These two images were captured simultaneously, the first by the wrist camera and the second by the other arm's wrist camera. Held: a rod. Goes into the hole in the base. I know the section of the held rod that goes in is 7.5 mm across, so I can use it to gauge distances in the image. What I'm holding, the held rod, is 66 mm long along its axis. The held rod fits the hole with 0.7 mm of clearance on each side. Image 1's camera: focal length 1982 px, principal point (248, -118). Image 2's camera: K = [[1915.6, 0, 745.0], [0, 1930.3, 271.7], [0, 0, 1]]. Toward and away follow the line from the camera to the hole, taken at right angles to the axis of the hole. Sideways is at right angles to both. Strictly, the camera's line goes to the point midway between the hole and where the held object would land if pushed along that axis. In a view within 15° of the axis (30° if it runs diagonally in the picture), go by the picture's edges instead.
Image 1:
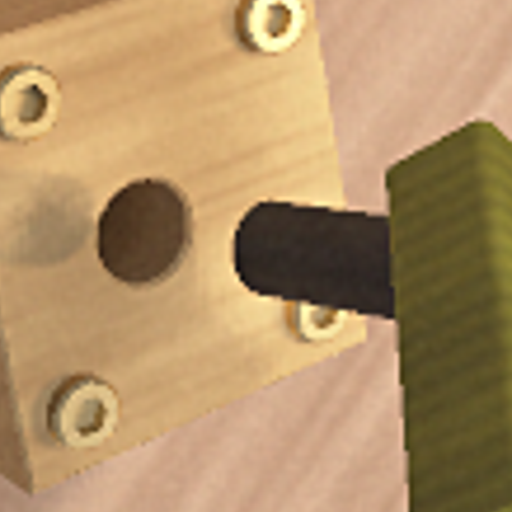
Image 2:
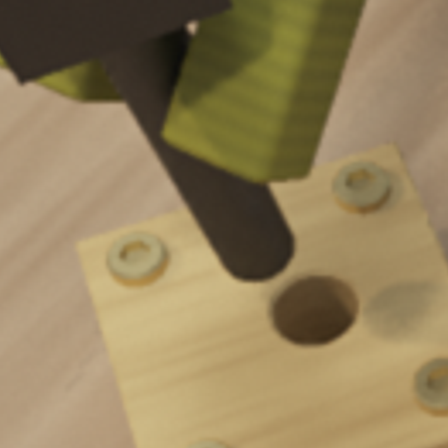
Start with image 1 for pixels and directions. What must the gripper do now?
Swing the rod's tail end 8° down in the image, pivoting on its tip. Shift the rod 3 mm down in the image and 3 mm towards the camera. Then slide it straight in.
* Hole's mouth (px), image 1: (144, 232)
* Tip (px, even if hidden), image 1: (264, 247)
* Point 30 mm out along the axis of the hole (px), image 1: (362, 326)
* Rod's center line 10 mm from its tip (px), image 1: (349, 260)
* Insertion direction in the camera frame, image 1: [-0.56, -0.08, 0.83]
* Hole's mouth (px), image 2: (315, 307)
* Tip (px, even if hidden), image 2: (259, 251)
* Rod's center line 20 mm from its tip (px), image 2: (199, 143)
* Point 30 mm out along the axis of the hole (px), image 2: (263, 121)
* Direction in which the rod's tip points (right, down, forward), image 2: [0.04, 0.46, 0.89]
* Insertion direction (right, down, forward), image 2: [-0.03, 0.57, 0.82]
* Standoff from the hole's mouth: 12 mm
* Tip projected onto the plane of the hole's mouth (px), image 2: (280, 322)
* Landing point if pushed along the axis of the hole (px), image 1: (181, 213)
